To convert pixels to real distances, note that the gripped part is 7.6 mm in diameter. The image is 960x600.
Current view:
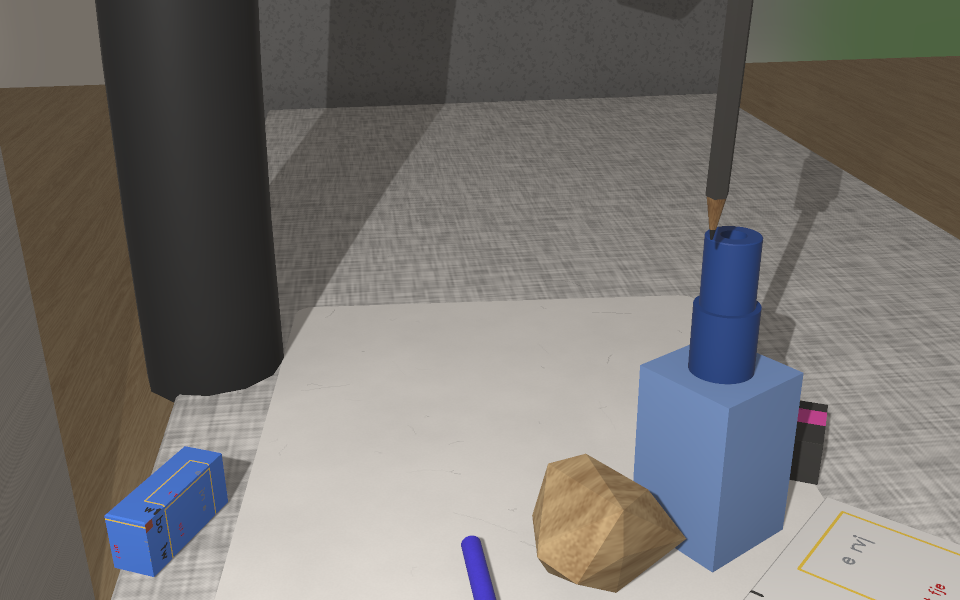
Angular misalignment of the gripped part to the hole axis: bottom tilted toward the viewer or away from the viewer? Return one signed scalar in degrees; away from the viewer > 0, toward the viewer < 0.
+10
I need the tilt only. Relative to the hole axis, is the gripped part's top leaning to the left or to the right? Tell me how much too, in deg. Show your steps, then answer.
Bottom at (711, 239)
50 mm back along its center line: (729, 91)
If it were straight, that would be at (724, 83)
The difference has a component of 5.6 px to the right
At about 3.44 px/mm, that's 5.6 / 3.44 = 1.6 mm
Its top leans asin(1.6 / 50) = 2° that way, so its bottom points to the left
Final answer: Right, 2°
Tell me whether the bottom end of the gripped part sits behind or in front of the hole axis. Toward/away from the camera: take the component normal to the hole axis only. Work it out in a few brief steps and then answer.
Bottom at (711, 239), hole at (733, 234)
Gap along the axis ≈ 5.4 mm
Pushed straight in, it lands at (710, 255)
Its miss has a component of 21.8 px toward the viewer
Scale that way ≈ 1.02 px/mm
Offset = 21.8 / 1.02 = 21.4 mm
Final answer: In front
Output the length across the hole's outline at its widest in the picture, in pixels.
28 px
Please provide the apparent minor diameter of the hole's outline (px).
9 px
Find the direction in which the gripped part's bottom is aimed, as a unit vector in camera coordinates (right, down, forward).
[0.02, 0.84, 0.55]
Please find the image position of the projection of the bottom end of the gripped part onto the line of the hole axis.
(735, 220)
